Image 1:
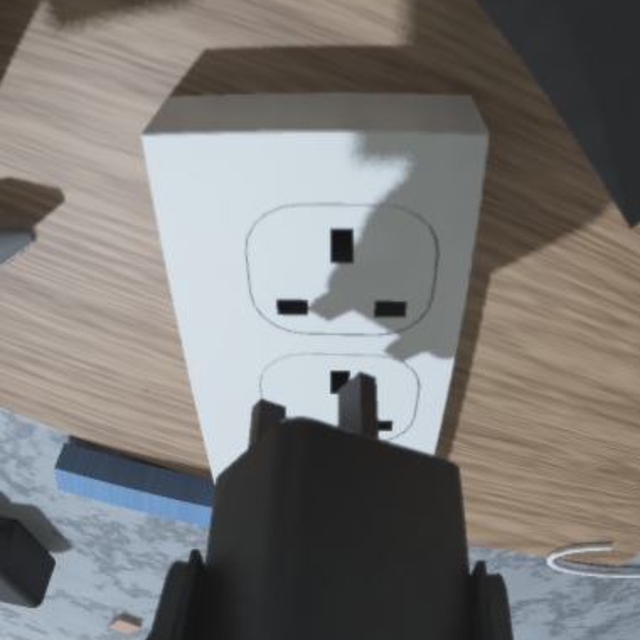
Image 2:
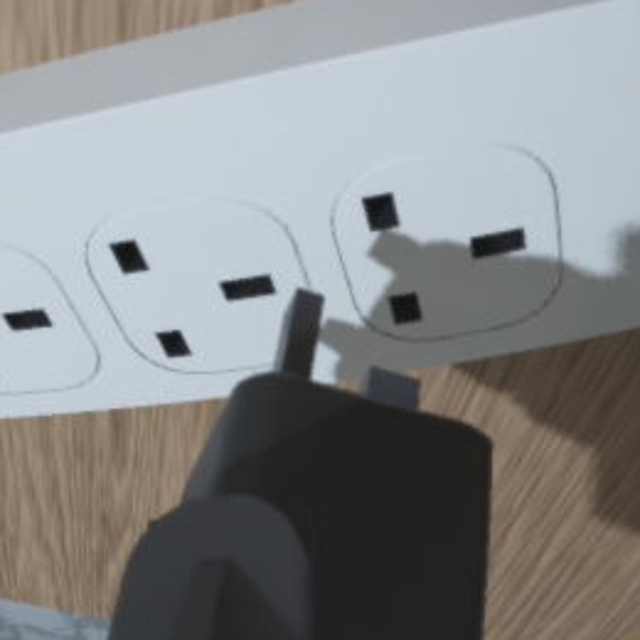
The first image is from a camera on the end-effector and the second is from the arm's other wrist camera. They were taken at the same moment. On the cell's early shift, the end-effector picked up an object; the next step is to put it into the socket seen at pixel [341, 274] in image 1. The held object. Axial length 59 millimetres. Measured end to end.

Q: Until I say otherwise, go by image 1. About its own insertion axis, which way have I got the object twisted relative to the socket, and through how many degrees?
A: Clockwise, through 32 degrees.

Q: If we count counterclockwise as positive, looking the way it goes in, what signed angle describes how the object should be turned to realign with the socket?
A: 32°

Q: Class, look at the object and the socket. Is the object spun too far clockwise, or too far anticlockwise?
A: clockwise

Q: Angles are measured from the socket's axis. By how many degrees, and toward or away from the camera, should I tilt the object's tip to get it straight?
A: 7 degrees, away from the camera.

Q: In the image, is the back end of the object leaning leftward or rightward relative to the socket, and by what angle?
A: Rightward, 2°

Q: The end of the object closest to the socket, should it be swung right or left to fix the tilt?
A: It should be swung right.

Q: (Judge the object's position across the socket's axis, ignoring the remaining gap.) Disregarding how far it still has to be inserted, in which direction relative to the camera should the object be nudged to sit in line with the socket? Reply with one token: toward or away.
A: toward

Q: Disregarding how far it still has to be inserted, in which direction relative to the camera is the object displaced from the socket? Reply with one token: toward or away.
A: away
